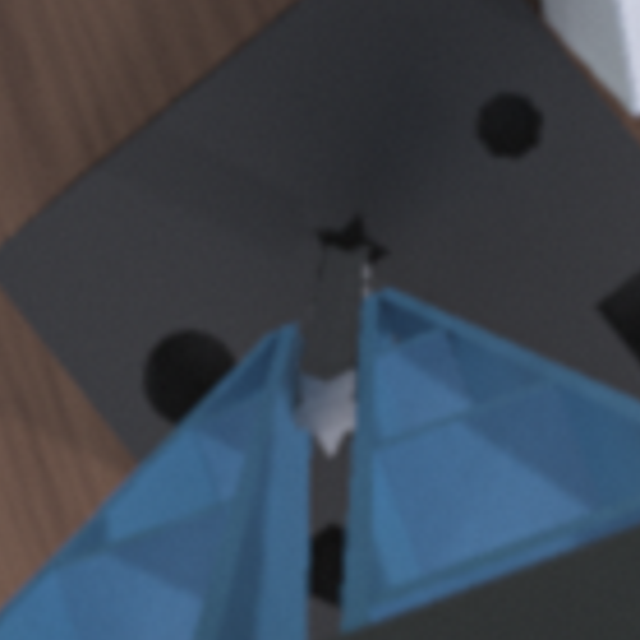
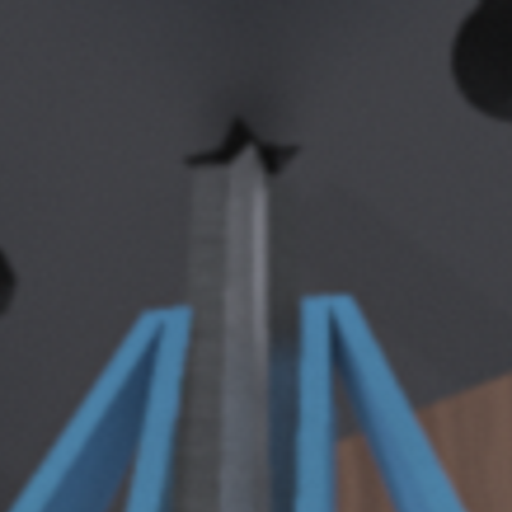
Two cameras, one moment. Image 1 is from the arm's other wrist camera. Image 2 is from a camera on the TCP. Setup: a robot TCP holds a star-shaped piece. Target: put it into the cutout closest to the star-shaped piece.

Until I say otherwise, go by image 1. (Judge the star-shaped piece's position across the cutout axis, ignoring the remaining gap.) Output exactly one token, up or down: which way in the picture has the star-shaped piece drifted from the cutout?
down
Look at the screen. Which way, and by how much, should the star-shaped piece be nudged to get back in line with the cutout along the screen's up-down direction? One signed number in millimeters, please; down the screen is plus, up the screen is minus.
-1.1 mm
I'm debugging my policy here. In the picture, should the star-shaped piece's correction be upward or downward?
Upward
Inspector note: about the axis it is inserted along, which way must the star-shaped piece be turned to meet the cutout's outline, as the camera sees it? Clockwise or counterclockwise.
counterclockwise
